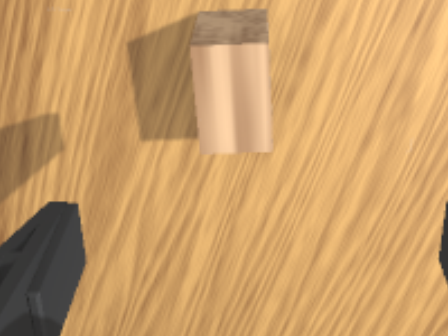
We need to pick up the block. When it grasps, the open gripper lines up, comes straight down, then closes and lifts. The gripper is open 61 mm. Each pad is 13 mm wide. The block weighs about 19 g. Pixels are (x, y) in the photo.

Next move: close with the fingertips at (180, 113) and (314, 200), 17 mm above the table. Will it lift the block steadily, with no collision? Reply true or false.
false
